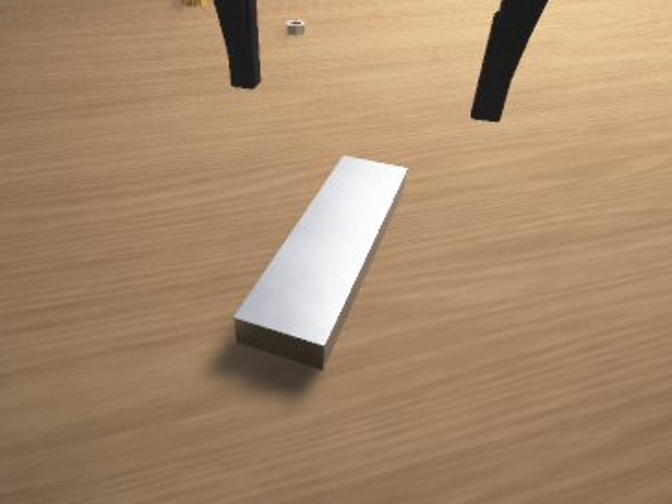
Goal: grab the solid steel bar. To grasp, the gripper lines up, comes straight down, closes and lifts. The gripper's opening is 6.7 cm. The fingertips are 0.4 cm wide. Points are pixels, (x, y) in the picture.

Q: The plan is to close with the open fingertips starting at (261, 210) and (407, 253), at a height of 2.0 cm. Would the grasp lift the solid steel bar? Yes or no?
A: No
